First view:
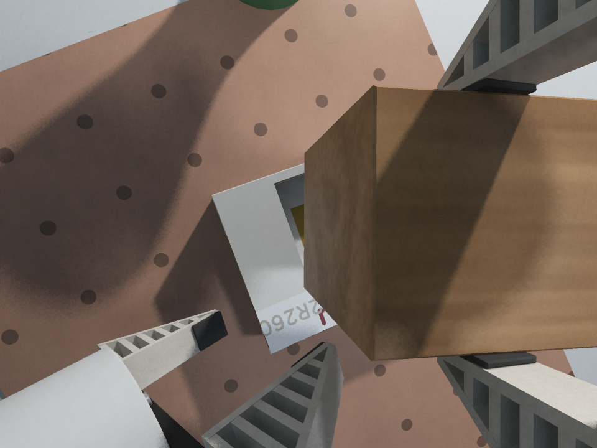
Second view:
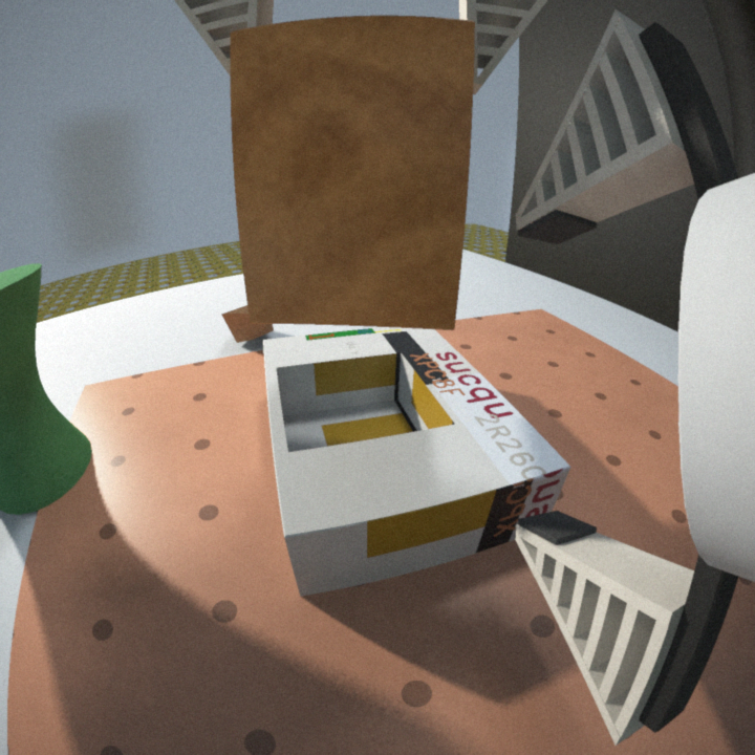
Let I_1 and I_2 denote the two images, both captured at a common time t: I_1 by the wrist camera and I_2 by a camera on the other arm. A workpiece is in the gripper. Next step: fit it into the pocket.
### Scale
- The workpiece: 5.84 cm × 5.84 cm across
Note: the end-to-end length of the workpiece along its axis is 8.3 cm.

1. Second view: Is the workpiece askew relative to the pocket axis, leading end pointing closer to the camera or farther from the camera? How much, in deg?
farther, 3 degrees
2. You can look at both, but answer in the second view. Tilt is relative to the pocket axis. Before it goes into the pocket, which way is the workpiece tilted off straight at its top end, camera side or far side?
Camera side
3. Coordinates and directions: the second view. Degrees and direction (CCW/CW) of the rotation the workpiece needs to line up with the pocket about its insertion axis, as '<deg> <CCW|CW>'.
20 CCW
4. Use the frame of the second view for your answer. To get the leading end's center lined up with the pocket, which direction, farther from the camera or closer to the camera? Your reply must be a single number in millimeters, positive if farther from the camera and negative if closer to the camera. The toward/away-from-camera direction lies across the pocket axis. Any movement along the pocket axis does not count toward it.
1.9
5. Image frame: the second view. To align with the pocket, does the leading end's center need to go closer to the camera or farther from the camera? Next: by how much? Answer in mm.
farther, 1.9 mm
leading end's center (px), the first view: (367, 220)
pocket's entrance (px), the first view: (340, 216)
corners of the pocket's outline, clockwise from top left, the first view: (273, 183), (369, 149), (401, 246), (309, 283)
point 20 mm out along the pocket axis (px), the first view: (353, 215)
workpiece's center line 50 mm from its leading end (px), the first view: (424, 222)
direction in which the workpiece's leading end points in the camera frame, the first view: [-0.15, -0.02, 0.99]
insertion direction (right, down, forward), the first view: [-0.21, -0.02, 0.98]
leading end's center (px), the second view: (360, 290)
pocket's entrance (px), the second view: (355, 392)
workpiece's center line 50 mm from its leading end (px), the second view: (360, 142)
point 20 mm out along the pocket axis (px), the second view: (354, 347)
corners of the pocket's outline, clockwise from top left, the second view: (276, 367), (400, 352), (455, 424), (288, 452)
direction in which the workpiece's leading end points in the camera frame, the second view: [-0.01, 0.84, 0.54]
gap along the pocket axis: 42.7 mm
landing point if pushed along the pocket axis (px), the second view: (360, 395)
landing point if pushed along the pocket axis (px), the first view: (337, 219)
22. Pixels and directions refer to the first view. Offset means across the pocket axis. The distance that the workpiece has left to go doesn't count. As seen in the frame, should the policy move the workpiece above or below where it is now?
Above
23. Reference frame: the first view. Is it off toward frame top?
No
